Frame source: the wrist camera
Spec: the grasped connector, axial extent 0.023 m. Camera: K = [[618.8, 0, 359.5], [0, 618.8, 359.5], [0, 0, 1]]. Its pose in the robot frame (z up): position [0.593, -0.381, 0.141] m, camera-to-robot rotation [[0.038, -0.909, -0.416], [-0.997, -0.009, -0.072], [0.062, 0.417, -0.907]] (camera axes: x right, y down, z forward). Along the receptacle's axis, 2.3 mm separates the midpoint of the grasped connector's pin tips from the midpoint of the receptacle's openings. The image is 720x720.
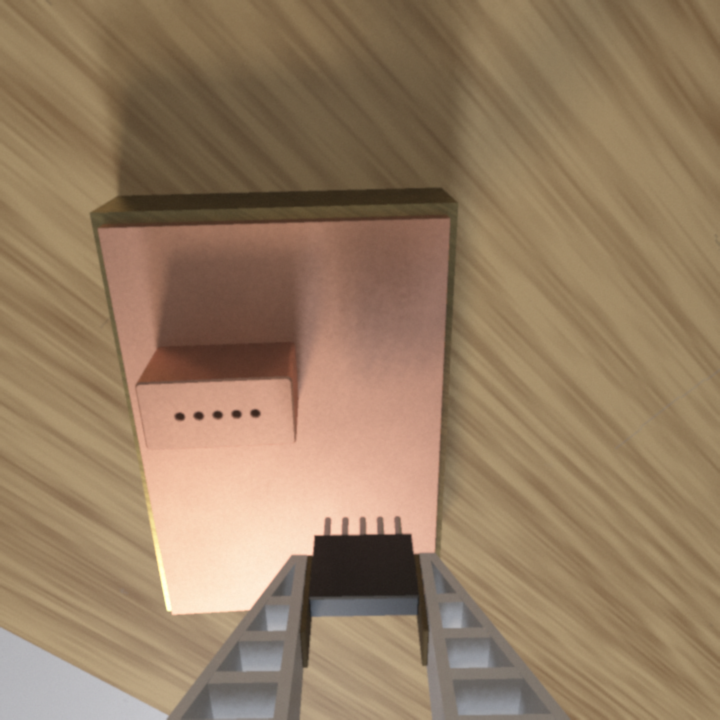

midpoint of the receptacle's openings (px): [217, 415]
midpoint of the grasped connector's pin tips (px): [362, 519]
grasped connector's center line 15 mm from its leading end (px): [363, 574]
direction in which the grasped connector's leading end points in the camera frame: [-0.01, -0.43, 0.90]
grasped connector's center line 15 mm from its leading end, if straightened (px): [368, 573]
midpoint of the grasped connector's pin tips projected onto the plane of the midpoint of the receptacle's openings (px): [361, 511]

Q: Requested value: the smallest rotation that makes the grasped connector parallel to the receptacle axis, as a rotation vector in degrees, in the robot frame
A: [3, 1, 0]

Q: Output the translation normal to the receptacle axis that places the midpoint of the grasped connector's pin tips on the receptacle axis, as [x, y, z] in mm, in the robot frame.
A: [22.7, 27.9, 0.0]

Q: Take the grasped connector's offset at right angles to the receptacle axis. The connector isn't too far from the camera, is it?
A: Yes, it is.

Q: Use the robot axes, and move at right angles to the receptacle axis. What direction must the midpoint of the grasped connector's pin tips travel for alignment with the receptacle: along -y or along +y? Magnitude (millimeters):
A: 27.9 mm +y

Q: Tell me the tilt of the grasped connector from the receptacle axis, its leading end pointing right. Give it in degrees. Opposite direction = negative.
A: 3

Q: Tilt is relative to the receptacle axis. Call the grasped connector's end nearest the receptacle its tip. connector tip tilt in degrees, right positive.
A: 3

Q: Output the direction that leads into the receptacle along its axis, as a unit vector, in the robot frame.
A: [0.00, 0.00, -1.00]
